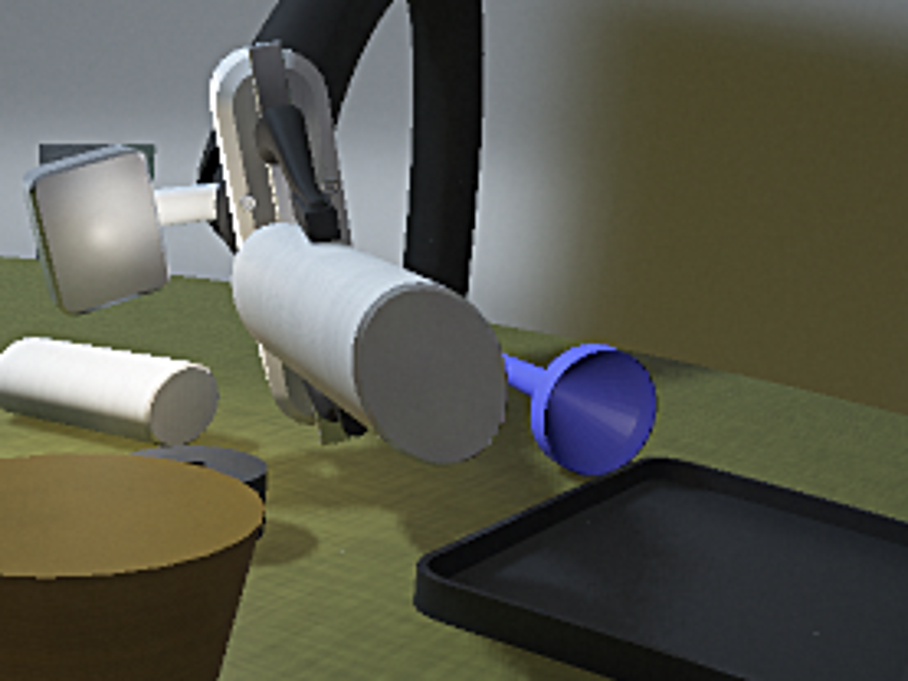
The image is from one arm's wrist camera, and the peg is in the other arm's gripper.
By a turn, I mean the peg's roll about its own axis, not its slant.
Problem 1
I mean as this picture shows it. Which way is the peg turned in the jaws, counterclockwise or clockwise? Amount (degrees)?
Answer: 22 degrees counterclockwise

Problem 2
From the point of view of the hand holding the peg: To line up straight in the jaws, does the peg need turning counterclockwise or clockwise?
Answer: Counterclockwise
